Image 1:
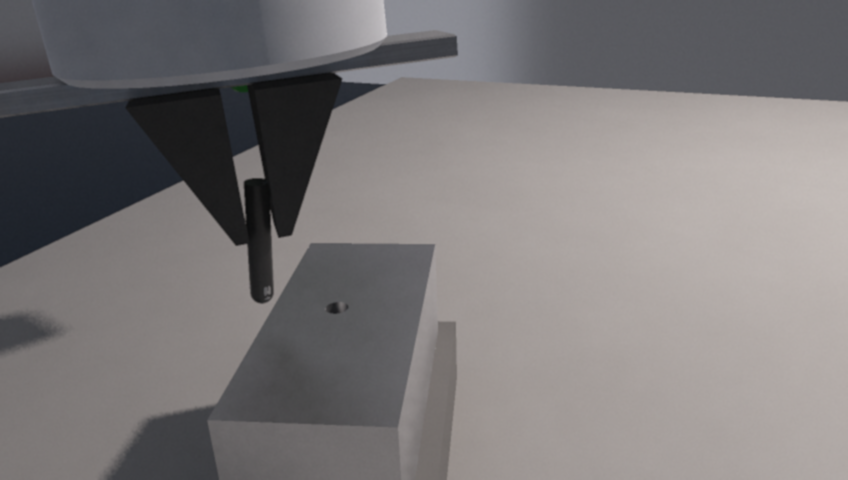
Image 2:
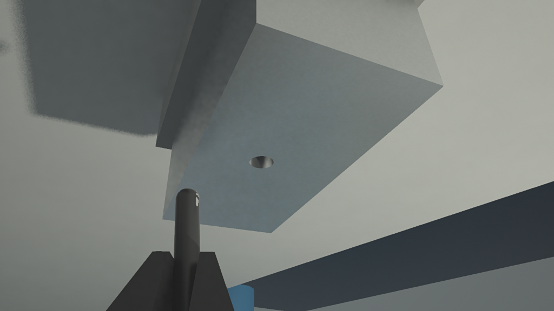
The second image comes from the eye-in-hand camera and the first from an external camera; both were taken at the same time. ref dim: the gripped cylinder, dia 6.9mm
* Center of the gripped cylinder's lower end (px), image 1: [262, 302]
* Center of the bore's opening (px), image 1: [336, 307]
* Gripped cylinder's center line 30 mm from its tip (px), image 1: [257, 206]
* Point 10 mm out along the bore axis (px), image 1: [334, 279]
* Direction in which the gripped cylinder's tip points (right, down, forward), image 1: [-0.04, 0.92, 0.39]
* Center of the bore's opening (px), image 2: [261, 162]
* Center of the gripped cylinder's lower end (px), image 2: [187, 189]
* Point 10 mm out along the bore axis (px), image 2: [261, 192]
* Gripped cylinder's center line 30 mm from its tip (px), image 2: [186, 294]
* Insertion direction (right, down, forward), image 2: [-0.03, -0.85, 0.53]
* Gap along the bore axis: 7.6 mm
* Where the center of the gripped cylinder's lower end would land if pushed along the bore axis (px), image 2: [190, 167]
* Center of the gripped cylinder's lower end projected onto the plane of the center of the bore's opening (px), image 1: [265, 324]

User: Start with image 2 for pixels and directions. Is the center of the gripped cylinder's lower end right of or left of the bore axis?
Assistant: Left

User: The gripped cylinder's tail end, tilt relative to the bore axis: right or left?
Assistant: Right

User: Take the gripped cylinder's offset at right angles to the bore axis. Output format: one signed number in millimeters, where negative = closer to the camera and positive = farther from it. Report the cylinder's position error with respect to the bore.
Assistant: 4.8

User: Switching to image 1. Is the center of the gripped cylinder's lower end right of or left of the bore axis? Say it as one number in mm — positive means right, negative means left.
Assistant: -21.6

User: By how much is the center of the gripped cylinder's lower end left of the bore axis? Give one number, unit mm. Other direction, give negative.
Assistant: 21.6

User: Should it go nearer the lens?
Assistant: No

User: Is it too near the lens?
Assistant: Yes
